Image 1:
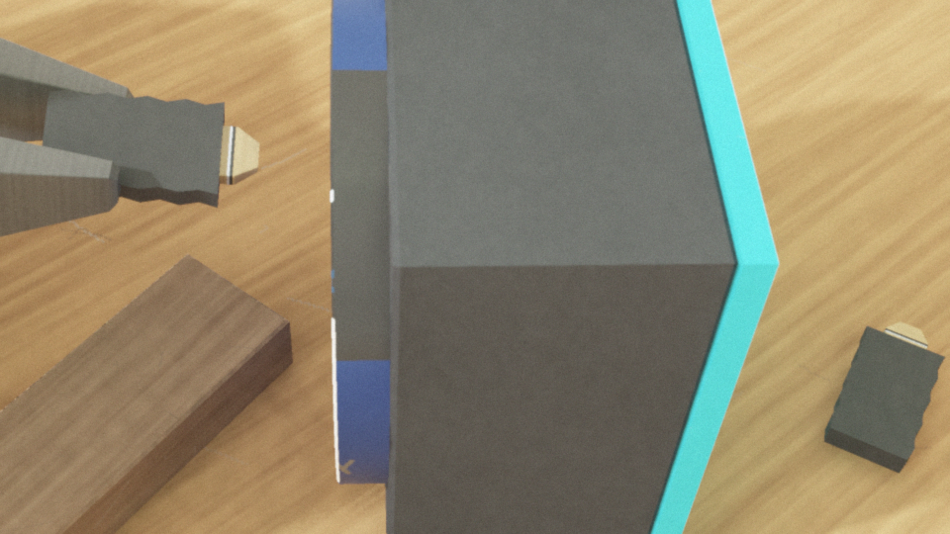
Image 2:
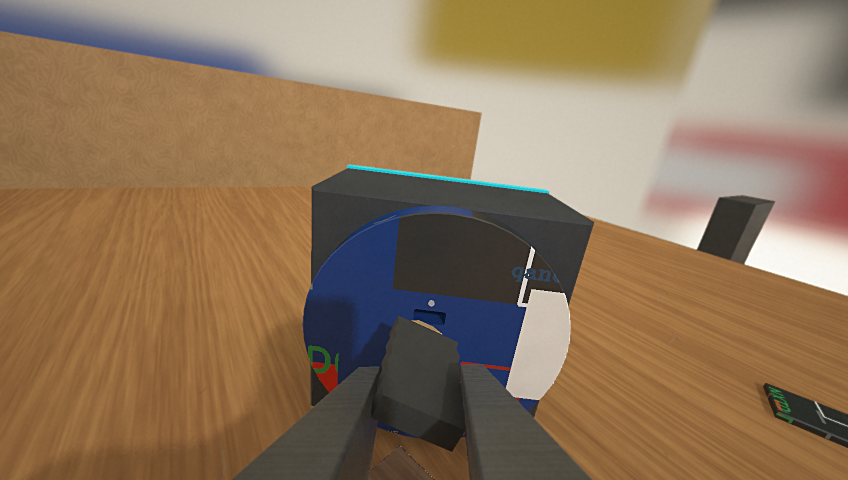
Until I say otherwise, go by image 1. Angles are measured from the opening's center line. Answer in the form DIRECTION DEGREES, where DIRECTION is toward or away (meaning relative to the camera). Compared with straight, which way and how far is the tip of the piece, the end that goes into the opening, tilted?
away 4
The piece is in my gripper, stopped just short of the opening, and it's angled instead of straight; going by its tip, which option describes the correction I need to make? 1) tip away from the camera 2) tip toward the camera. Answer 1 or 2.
2
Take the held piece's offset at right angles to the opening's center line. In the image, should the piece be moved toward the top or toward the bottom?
Bottom
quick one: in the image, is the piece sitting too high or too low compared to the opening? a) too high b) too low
a
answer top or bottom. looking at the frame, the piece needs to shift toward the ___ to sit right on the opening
bottom
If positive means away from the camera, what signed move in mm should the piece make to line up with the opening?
+3 mm
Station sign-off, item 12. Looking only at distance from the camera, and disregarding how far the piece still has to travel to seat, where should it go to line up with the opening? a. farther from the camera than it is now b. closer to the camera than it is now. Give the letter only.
a
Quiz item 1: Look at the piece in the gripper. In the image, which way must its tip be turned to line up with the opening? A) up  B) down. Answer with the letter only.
A
